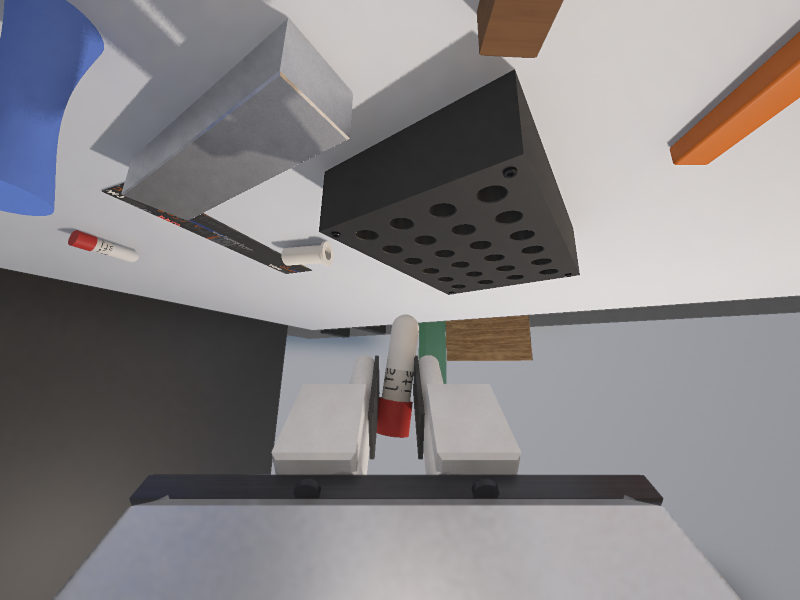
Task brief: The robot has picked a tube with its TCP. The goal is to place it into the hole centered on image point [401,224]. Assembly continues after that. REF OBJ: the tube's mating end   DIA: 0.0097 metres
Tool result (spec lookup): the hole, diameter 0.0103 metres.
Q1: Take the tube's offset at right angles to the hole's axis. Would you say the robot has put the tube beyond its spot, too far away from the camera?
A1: No

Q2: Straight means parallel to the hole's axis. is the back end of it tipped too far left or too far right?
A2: left

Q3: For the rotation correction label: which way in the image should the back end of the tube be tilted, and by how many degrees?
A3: Right, 7°

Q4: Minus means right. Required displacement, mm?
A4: 2.8 mm

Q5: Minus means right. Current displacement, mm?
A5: -2.8 mm
